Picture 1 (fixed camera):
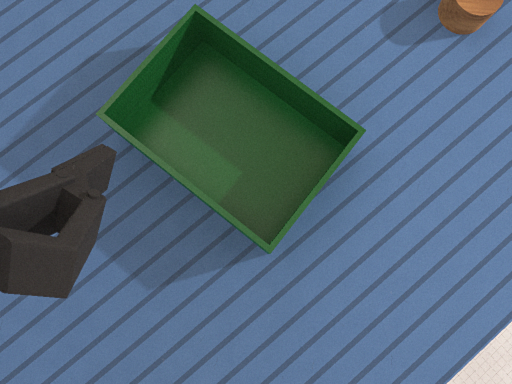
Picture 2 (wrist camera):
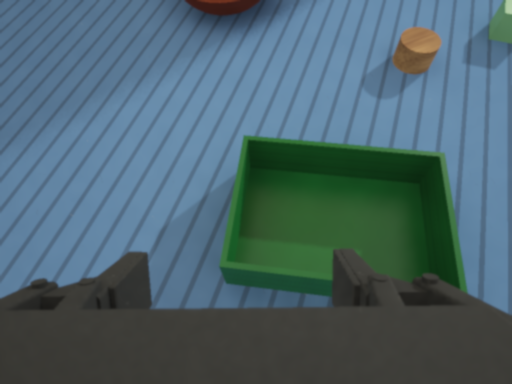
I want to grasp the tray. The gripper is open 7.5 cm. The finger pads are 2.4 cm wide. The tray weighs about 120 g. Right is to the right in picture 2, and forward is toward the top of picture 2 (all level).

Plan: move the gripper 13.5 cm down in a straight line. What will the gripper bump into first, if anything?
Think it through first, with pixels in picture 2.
Path of the gripper's tip: (240, 277) to (252, 325)
Height above the table: 12.0 cm to -1.5 cm
After 11.4 cm, a finger hits the table at (316, 335).
Answer: The table
